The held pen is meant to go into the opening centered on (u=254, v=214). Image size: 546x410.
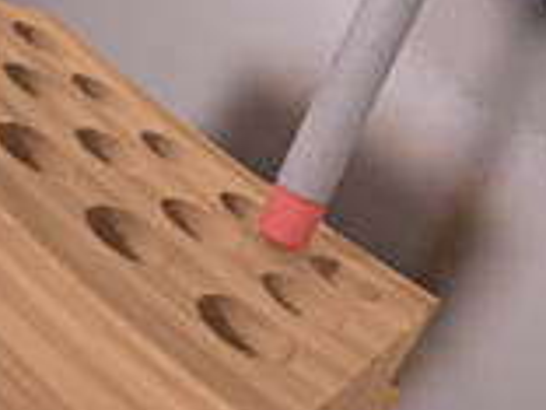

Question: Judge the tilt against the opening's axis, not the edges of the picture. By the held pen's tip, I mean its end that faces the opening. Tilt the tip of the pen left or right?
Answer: Left
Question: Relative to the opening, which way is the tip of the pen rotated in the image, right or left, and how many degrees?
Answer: Right, 5 degrees
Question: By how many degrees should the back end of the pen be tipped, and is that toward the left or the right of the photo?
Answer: 5°, toward the right.
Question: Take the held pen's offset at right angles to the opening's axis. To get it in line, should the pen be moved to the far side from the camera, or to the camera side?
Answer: To the far side from the camera, 9.8 mm.
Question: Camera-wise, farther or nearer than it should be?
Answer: Nearer
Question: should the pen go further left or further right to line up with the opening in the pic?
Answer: further left
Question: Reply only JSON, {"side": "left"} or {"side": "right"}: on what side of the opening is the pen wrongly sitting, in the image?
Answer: {"side": "right"}
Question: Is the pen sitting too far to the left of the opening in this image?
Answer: No
